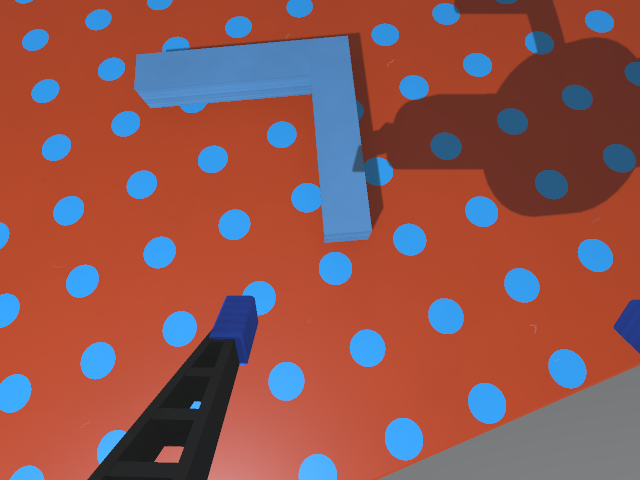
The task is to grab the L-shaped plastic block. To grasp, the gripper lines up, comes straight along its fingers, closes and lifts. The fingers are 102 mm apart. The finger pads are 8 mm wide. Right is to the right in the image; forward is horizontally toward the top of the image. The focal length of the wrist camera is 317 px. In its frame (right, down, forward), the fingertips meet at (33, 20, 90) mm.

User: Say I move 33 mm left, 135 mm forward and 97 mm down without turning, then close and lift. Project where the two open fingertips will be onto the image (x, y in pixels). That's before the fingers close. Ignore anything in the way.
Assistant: (250, 115) and (398, 114)

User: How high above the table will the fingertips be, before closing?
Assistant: 7 mm

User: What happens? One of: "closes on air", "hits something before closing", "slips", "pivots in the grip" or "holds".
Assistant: holds

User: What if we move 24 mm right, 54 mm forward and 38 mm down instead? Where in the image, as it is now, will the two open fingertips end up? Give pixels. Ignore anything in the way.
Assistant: (335, 187) and (571, 187)

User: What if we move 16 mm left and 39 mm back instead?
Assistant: (190, 462) and (591, 473)

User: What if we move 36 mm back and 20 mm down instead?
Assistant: (265, 425) and (588, 433)

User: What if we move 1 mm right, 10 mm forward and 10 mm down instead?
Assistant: (267, 278) and (588, 281)

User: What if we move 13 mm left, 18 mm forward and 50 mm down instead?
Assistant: (254, 273) and (481, 274)

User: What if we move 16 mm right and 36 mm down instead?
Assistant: (316, 312) and (578, 315)
